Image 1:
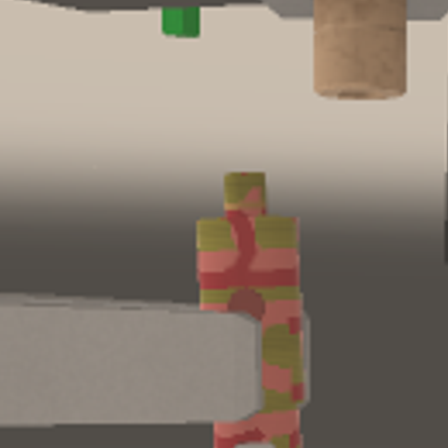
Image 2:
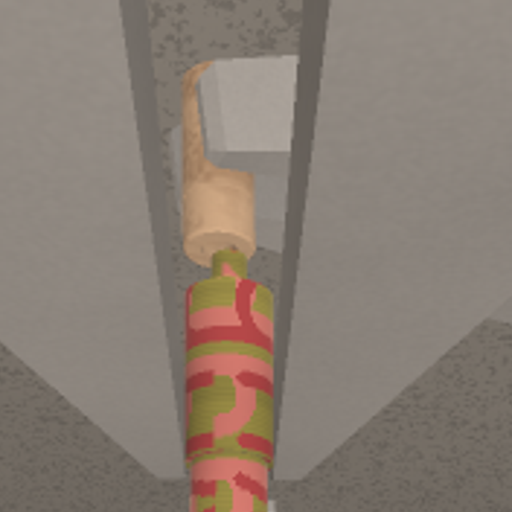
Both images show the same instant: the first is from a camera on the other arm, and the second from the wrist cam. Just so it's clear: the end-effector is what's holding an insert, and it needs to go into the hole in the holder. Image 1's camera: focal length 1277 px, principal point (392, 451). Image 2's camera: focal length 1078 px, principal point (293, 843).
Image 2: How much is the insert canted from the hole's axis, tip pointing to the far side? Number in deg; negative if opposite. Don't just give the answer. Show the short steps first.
If it were straight, the insert would be seen about 61° from end-on
It's seen about 64° from end-on
Its tail end leans 64 - 61 = 3° to the far side, so its tip points to the near side
So: -3
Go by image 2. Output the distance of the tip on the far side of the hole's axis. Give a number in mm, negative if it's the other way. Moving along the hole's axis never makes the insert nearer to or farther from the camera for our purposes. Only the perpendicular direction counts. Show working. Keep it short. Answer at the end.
Image 2: tip at (229, 258), hole at (219, 250)
Image 1: tip at (244, 173), hole at (360, 94)
Let g be the gap along the axis, d the offset away from image 2's camera, and s the offset to the right in image 2
s ≈ 1.4 mm
In image 2 it looks 0.8 mm out along the axis: 0.88 g + 0.48 d = 0.8
In image 1 it looks -13.3 mm across the axis (right is positive): 0.93 d - 0.37 s = -13.3
Solving: g = 8.4 mm, d = -13.7 mm
So: -13.7
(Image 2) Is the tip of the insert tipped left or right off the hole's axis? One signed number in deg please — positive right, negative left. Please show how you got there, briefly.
Tip at (229, 258)
30 mm back along its center line: (228, 490)
If it were straight, that would be at (231, 488)
The difference has a component of 2.6 px left
At about 7.65 px/mm, that's 2.6 / 7.65 = 0.3 mm
Its tail end leans asin(0.3 / 30) = 1° that way, so its tip points right
So: 1
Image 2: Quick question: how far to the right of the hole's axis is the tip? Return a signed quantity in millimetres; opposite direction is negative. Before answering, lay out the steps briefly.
Tip at (229, 258), hole at (219, 250)
Gap along the axis ≈ 8.5 mm
Pushed straight in, it lands at (228, 192)
Its miss has a component of 9.9 px right
Scale that way ≈ 7.33 px/mm
Offset = 9.9 / 7.33 = 1.4 mm
So: 1.4
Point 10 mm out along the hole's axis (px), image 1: (360, 185)
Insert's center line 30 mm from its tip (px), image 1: (257, 431)
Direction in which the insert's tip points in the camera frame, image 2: [0.00, -1.00, -0.04]
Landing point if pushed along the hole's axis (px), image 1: (243, 97)
